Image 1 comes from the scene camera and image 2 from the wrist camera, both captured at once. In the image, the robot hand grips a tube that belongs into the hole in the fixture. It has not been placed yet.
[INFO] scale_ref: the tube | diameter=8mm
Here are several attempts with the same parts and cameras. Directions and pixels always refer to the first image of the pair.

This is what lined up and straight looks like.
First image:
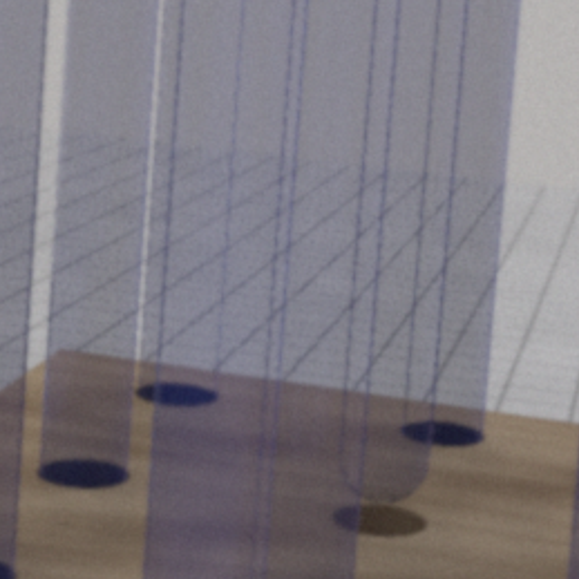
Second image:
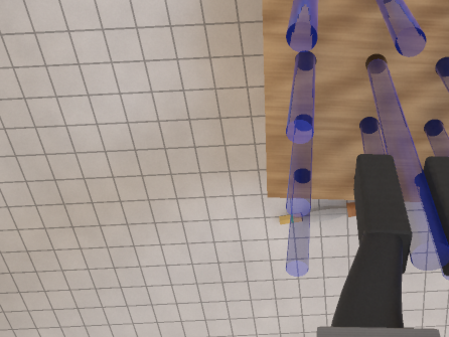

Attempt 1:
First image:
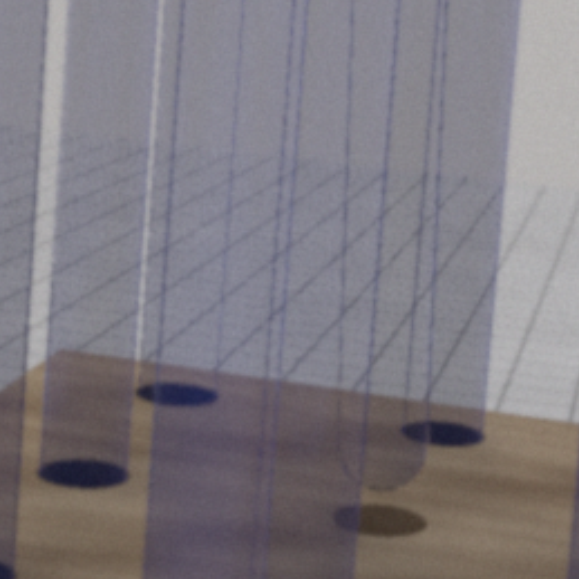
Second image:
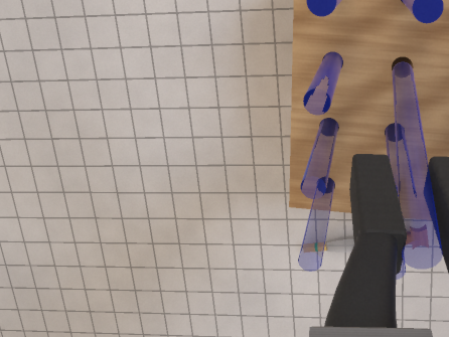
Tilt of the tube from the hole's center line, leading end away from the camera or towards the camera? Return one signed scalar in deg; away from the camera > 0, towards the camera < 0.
+9

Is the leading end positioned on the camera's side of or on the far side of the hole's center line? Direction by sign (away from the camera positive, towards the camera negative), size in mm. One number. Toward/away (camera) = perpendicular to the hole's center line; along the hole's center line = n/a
+0.2

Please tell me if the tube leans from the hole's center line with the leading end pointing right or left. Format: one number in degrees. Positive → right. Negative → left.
+2
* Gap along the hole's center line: 3.1 mm

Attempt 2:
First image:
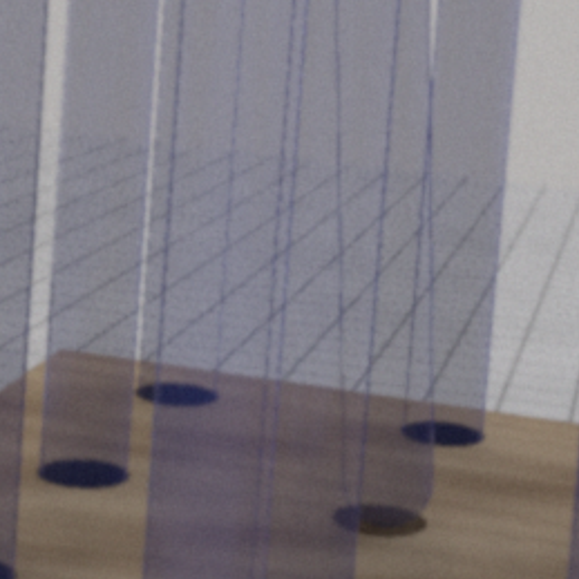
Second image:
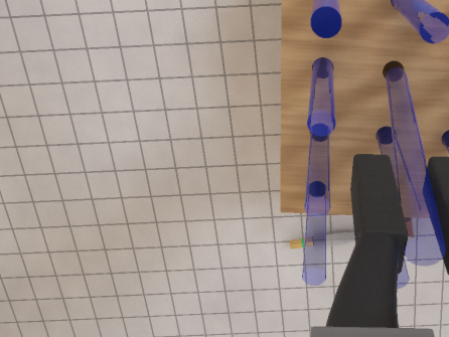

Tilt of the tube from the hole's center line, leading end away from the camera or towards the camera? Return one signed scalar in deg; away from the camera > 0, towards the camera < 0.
+2

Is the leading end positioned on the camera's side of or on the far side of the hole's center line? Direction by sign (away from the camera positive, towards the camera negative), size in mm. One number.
-1.3

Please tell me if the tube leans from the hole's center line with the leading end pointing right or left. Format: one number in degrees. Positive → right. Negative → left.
+5
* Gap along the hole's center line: 0.2 mm
